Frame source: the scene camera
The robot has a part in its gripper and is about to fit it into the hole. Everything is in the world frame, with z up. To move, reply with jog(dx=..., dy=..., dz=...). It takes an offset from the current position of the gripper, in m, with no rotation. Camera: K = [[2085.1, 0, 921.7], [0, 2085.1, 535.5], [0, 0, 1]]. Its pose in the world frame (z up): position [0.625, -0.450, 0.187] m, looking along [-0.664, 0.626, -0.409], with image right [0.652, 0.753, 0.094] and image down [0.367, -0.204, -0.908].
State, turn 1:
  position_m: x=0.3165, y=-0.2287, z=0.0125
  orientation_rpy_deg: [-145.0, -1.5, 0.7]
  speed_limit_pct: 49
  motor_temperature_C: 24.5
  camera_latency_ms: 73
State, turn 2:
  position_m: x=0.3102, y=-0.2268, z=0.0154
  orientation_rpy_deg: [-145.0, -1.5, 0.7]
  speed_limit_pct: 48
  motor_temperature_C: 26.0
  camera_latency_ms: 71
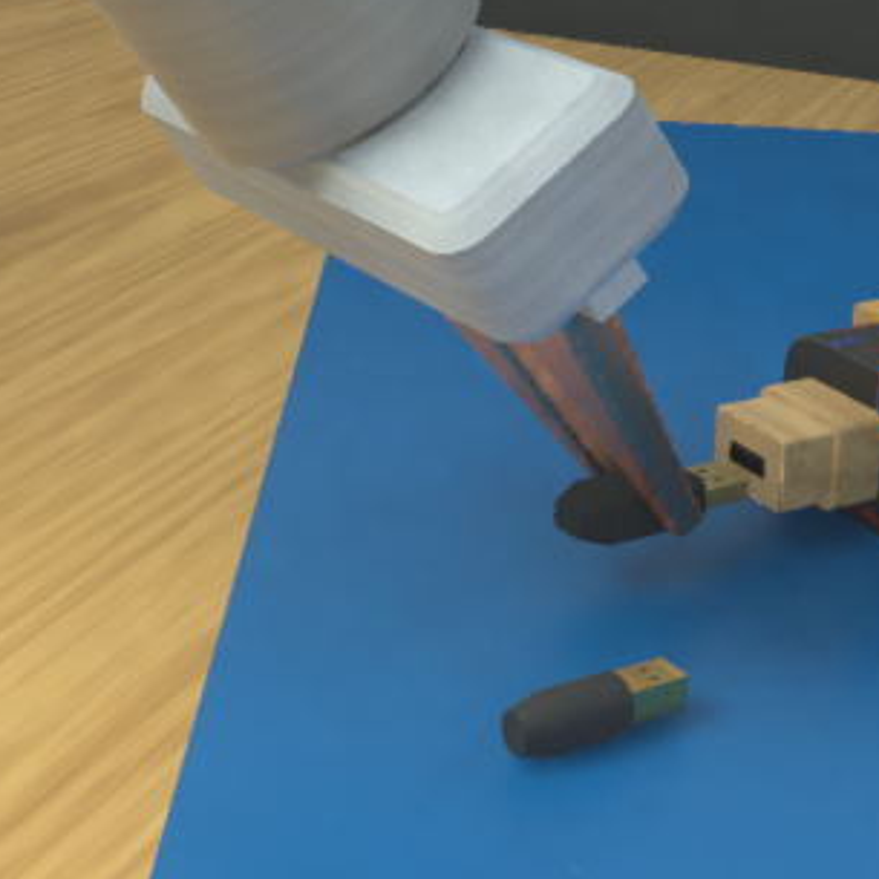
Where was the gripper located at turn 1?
x=0.3165, y=-0.2287, z=0.0125

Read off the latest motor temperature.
26.0 C

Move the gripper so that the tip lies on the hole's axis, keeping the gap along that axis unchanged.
jog(dx=-0.0001, dy=0.0000, dz=0.0038)
